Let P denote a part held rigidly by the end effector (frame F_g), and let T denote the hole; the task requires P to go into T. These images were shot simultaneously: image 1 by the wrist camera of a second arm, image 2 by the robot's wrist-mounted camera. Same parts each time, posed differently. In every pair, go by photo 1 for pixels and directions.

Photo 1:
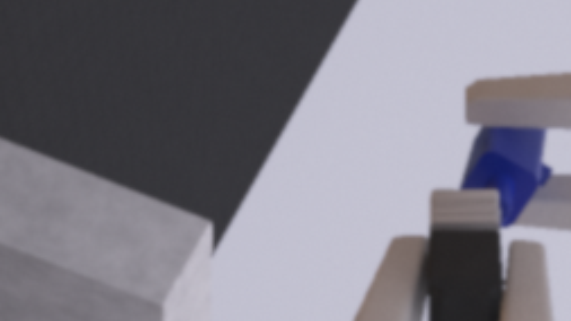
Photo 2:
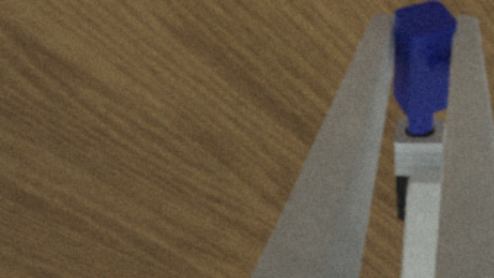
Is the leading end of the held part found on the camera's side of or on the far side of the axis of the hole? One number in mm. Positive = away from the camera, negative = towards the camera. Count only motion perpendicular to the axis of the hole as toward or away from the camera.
+0.6

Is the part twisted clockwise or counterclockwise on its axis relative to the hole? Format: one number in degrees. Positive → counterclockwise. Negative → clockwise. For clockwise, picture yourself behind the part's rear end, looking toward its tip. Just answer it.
+29.2

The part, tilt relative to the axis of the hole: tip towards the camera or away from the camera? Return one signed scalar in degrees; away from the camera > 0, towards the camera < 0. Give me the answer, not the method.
-3.8

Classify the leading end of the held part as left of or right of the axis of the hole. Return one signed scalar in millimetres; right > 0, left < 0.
+3.9

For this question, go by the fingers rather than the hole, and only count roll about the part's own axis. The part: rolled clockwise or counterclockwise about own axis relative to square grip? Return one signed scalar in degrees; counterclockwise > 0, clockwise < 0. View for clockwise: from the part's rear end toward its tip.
+28.9

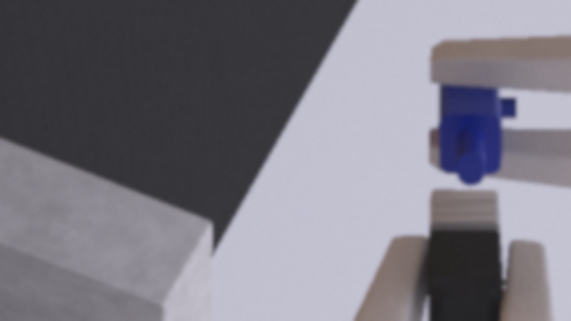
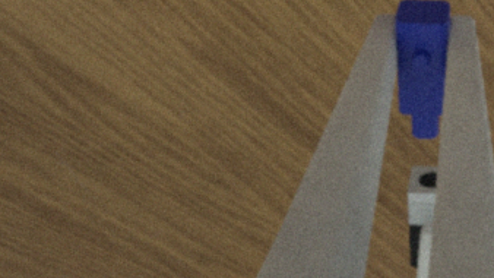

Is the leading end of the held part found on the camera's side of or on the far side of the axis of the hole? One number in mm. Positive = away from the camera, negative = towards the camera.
-1.5

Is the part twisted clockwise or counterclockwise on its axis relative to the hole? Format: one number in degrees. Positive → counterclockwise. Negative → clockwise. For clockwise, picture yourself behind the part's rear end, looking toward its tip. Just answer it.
0.0

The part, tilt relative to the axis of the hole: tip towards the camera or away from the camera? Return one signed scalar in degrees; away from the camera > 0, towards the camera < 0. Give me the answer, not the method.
0.0

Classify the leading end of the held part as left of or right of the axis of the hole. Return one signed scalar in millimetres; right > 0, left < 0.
+1.0

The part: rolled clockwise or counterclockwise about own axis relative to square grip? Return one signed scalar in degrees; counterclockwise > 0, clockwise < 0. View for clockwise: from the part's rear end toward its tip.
-1.6

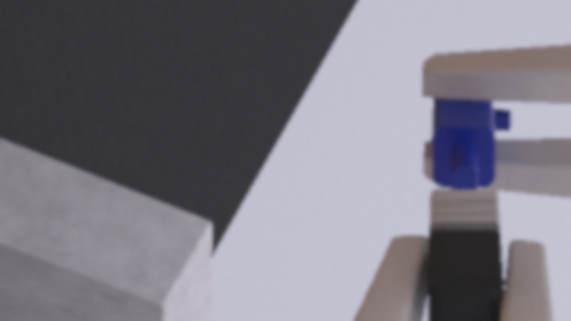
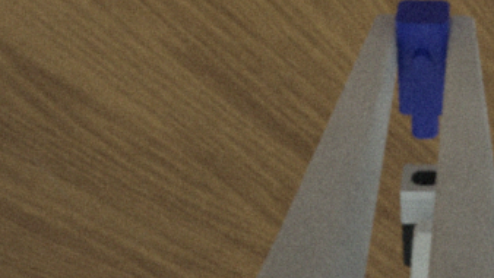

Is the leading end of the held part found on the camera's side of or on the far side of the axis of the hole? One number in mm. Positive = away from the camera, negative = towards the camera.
0.0

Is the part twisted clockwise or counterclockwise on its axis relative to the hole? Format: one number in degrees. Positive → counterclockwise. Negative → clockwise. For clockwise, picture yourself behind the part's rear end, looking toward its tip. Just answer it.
0.0

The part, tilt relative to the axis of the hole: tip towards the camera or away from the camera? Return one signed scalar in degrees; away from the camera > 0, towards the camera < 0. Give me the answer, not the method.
0.0

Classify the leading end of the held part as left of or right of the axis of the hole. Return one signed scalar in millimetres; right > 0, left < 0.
0.0

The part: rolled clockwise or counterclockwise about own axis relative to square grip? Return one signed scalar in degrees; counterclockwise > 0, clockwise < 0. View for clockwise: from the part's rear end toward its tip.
0.0
